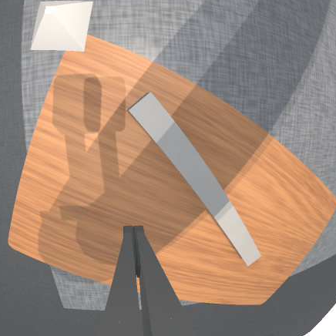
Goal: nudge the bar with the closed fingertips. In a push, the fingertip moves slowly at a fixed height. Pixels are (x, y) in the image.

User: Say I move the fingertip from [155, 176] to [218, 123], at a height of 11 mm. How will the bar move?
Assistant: It slides, and turns clockwise by about 30° (seen from above).
